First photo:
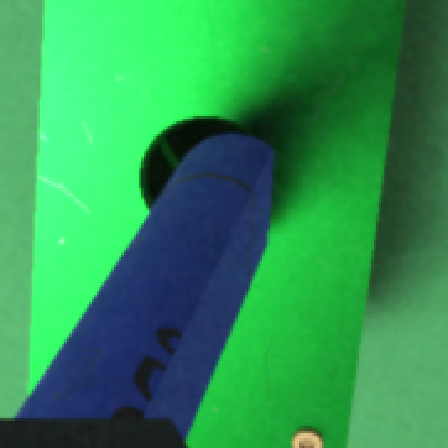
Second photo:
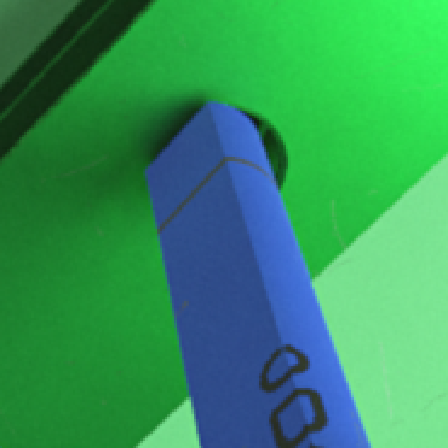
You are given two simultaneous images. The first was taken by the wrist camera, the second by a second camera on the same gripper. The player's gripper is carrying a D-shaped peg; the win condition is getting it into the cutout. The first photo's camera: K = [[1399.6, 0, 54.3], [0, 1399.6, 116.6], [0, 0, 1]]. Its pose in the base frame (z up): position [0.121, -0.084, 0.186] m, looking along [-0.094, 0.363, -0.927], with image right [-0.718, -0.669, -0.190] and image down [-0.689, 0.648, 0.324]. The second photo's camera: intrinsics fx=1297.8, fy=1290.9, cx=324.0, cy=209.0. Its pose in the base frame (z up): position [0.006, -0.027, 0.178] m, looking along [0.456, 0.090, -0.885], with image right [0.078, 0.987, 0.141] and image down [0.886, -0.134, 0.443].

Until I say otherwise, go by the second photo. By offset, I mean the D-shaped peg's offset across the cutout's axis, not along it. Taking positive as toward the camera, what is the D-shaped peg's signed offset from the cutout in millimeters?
+3.2 mm
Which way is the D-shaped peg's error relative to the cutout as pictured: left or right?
Left
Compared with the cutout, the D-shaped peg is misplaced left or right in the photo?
Left
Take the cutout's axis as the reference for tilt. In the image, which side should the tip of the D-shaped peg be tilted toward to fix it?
Right
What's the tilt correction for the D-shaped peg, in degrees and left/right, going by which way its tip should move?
4° right
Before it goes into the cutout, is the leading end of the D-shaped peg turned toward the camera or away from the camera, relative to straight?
toward
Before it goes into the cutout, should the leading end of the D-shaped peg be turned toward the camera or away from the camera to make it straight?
away
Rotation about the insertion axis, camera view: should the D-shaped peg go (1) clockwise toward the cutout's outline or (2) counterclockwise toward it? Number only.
1
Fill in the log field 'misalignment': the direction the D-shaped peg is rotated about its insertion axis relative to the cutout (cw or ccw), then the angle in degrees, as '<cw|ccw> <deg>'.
ccw 3
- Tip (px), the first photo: (236, 192)
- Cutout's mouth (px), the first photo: (207, 181)
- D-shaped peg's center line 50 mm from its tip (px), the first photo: (145, 366)
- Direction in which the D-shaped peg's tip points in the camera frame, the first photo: [0.30, -0.30, 0.91]
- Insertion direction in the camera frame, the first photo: [0.19, -0.32, 0.93]
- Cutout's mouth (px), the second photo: (222, 165)
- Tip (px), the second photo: (202, 154)
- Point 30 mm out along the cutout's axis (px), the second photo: (239, 267)
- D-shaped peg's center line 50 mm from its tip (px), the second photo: (264, 379)
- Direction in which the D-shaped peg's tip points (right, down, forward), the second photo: [-0.21, -0.51, 0.83]
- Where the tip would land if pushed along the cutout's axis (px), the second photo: (201, 147)
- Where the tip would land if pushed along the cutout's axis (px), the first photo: (237, 185)
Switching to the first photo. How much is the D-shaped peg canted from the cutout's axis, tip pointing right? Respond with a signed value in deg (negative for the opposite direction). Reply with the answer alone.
6
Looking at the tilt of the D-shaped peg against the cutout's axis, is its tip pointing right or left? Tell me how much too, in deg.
Right, 6 deg
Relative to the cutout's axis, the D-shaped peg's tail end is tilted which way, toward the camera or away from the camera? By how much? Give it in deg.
0 deg
